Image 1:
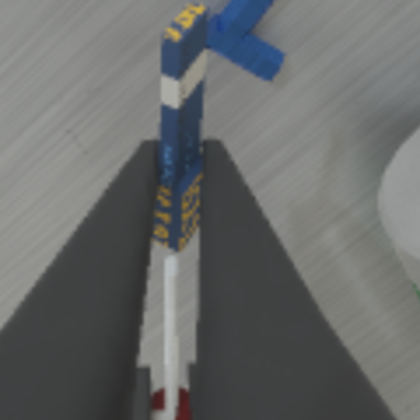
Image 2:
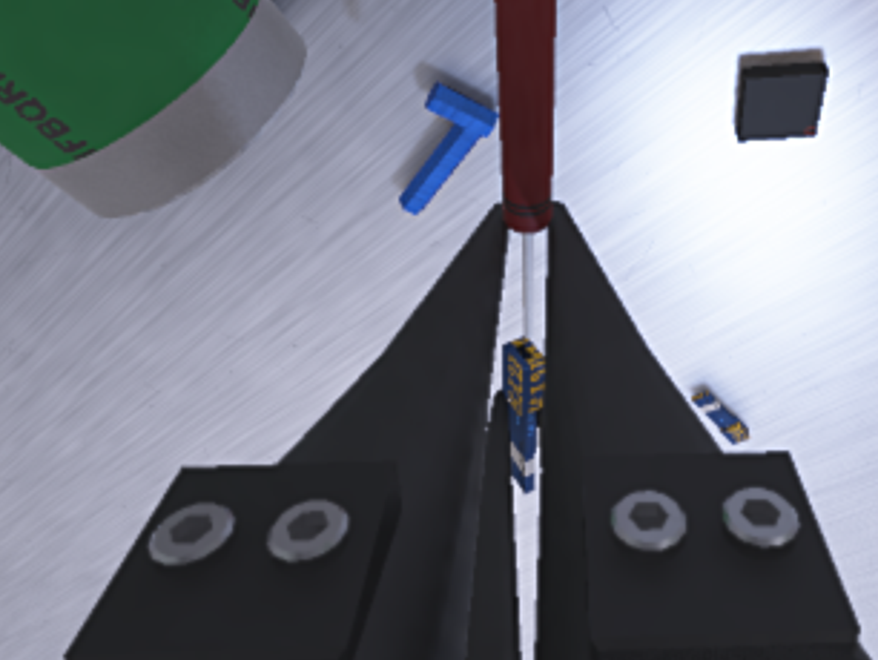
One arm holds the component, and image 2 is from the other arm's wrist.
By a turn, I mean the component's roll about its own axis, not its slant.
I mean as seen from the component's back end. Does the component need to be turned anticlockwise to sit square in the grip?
Yes
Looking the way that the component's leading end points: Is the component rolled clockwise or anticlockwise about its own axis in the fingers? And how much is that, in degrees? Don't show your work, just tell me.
Clockwise, 27°
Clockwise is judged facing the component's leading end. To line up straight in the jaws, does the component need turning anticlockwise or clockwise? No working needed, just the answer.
Clockwise
